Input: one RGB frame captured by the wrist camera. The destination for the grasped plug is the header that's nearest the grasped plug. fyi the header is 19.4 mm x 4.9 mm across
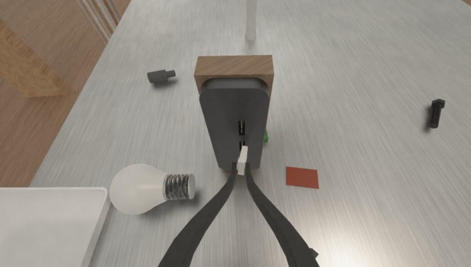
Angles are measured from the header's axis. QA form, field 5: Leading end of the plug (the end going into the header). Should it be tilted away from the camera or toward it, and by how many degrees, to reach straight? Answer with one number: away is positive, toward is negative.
-5°
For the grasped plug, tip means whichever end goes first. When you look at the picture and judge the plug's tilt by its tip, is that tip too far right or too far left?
The tip is too far right.
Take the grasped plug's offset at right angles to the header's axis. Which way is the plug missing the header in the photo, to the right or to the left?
It's missing it to the right.
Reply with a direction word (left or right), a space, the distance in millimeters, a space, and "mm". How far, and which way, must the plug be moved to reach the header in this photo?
left 2 mm
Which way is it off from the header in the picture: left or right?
Right
